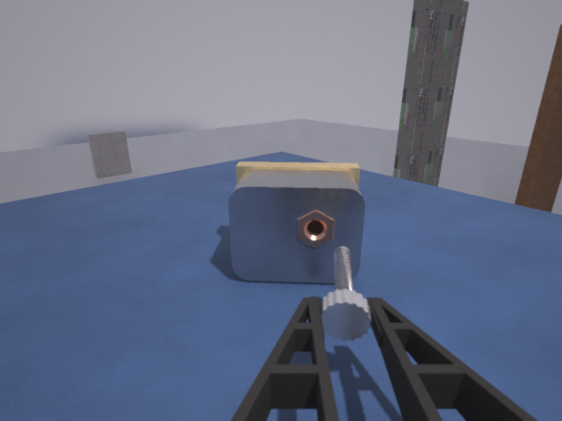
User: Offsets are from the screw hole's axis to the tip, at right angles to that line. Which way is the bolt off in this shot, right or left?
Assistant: It's off to the right.

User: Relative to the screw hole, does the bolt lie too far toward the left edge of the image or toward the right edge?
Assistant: It lies too far toward the right edge.

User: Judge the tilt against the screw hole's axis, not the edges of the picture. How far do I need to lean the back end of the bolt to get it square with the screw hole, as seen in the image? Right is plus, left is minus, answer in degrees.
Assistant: 5°

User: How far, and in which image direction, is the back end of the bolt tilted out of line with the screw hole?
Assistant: 5° to the left

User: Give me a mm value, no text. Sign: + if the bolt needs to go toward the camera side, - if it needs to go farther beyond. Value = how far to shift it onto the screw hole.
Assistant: 2.3

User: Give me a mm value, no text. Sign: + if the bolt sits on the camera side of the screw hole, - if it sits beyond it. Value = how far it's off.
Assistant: -2.3

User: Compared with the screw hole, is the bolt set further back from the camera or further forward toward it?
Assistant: Further back

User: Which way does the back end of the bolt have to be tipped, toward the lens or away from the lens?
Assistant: Toward the lens

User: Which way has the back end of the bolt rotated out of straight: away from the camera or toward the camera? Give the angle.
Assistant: Away from the camera, 4°

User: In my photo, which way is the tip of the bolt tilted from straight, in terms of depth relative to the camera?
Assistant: Toward the camera
